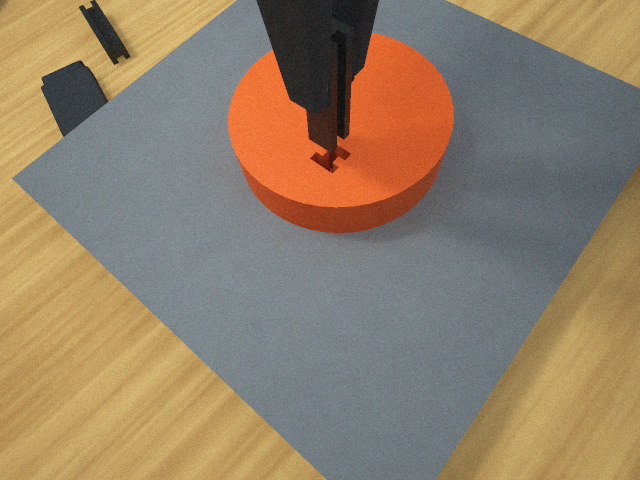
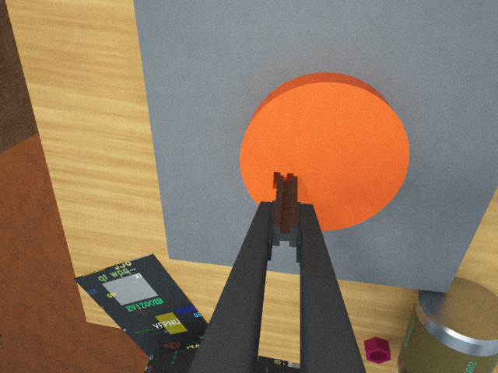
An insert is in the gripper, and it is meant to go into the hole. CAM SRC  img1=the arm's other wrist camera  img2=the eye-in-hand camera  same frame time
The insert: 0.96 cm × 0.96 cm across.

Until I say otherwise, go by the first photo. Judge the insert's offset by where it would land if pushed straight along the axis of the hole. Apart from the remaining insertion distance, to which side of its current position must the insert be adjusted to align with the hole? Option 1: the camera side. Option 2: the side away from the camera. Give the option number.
1
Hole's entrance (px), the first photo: (330, 156)
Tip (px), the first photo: (329, 136)
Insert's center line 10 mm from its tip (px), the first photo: (328, 116)
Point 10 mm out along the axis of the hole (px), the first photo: (329, 137)
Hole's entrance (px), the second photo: (283, 181)
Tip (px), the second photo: (287, 184)
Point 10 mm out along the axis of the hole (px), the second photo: (281, 191)
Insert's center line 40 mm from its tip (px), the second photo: (284, 236)
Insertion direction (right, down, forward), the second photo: [0.14, -0.51, 0.85]
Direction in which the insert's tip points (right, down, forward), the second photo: [0.12, -0.52, 0.84]
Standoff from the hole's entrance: 0.0064 m
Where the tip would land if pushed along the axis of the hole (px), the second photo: (288, 177)
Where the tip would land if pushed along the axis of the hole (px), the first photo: (329, 148)
